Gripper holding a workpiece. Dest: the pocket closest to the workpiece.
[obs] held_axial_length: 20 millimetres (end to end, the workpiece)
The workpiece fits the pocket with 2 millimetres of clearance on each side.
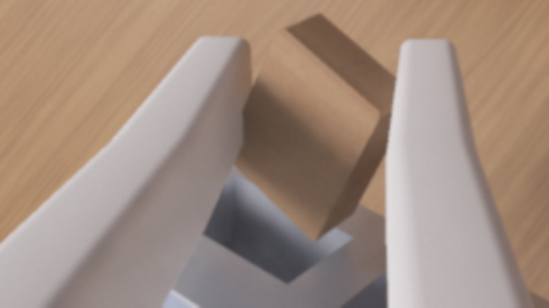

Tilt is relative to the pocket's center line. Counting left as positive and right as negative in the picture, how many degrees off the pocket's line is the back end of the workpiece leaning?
-16.2°
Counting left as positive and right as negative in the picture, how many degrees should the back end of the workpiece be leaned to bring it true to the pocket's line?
16.2°
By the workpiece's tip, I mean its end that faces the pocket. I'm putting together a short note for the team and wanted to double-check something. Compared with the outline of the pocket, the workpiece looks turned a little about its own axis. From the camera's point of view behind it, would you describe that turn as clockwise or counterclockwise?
Counterclockwise
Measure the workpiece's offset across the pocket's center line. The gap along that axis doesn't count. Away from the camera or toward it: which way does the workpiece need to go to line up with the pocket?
toward
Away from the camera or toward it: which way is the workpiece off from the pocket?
away
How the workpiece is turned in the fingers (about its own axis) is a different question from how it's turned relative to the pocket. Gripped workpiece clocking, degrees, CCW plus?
-34.5°
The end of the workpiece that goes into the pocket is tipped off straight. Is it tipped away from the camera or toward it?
away
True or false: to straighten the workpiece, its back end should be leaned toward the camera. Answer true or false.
false
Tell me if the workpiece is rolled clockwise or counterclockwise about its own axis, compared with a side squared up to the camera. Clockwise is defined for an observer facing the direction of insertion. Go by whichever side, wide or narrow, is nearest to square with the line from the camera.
clockwise
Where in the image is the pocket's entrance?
(259, 225)
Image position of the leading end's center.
(286, 187)
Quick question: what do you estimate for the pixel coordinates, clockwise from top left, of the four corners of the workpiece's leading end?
(227, 158), (263, 138), (346, 215), (312, 240)
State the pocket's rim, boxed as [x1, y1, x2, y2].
[165, 174, 353, 284]
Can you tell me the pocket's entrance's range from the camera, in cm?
12.7 cm
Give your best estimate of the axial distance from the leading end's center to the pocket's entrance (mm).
4 mm
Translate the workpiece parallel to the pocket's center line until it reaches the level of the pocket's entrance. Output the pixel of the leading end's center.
(284, 218)
